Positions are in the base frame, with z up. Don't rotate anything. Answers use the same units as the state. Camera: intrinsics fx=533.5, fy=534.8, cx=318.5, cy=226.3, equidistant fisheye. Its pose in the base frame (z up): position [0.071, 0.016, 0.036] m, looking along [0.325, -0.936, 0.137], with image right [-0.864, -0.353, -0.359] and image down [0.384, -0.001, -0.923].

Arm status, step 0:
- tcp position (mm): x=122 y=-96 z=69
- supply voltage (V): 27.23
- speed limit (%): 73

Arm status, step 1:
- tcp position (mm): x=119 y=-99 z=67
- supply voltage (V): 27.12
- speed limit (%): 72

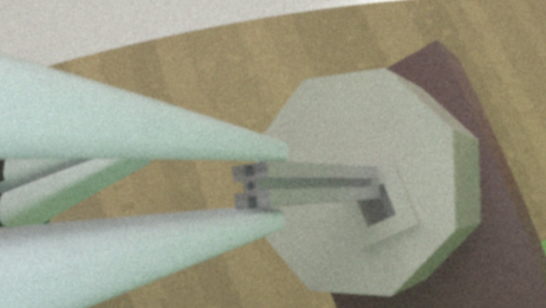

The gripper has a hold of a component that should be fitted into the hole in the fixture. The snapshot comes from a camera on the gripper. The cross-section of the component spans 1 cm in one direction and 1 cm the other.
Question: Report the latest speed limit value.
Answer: 72%
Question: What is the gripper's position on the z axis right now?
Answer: 67 mm
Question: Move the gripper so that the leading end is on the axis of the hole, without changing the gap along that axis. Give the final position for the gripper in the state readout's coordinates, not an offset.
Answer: x=119 y=-99 z=60
